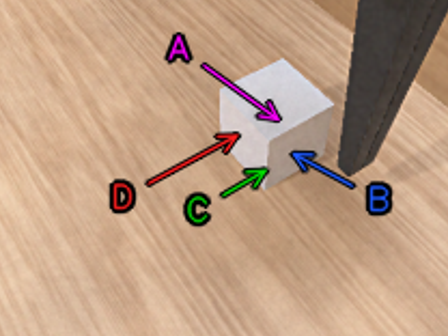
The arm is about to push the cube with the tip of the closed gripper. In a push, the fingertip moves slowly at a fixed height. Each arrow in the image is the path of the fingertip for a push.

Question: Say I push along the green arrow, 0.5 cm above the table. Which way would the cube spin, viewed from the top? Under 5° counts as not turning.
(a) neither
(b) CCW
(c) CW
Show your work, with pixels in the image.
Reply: The push goes from [223, 195] to [265, 170].
In the image, it goes mostly right.
The center of mass is at [273, 124]. Projected to the push's height, it's at [272, 141].
The push's line passes below the center of mass.
Pushing right, below the center of mass, turns it counterclockwise.
Answer: b
